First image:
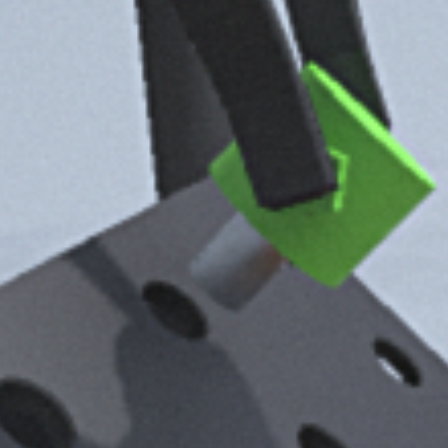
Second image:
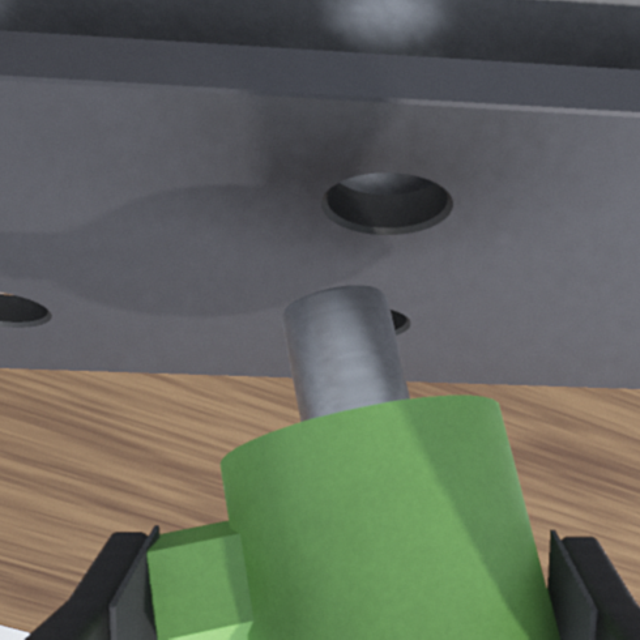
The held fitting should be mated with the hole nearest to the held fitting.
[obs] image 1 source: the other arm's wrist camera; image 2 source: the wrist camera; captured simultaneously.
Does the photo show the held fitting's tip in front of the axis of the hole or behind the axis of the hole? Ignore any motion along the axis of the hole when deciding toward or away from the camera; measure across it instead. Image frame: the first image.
In front
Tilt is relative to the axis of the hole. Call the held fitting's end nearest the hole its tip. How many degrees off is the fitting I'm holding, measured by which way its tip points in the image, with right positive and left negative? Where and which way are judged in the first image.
-2.6°
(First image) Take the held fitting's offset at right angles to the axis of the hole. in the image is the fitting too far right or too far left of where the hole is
too far right
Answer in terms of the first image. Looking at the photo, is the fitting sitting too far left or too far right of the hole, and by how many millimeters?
Too far right, 3.2 mm
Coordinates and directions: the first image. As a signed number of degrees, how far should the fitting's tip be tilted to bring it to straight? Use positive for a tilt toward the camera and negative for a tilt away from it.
-12.3°
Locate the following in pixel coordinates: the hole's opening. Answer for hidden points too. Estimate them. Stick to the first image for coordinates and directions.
(176, 309)
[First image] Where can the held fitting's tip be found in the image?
(214, 288)
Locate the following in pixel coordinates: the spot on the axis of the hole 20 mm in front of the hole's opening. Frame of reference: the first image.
(231, 245)
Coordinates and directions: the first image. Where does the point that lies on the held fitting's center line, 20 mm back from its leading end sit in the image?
(280, 219)
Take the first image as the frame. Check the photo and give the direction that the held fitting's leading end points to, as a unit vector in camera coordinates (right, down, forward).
[-0.71, 0.68, 0.20]
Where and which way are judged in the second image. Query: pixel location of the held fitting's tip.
(333, 305)
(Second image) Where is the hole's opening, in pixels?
(387, 206)
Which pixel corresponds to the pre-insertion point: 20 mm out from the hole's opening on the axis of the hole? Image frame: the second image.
(386, 345)
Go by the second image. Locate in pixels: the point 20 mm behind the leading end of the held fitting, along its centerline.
(364, 451)
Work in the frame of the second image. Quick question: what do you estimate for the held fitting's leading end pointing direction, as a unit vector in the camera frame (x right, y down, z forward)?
[-0.21, -0.93, 0.32]
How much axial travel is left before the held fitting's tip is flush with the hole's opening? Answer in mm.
13.3 mm
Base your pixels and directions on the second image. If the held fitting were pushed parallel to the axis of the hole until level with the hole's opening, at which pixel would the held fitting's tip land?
(336, 217)
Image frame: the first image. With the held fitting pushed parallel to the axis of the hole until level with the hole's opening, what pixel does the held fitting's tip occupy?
(177, 331)
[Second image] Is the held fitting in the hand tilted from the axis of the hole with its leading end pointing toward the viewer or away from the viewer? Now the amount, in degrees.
2.2° toward
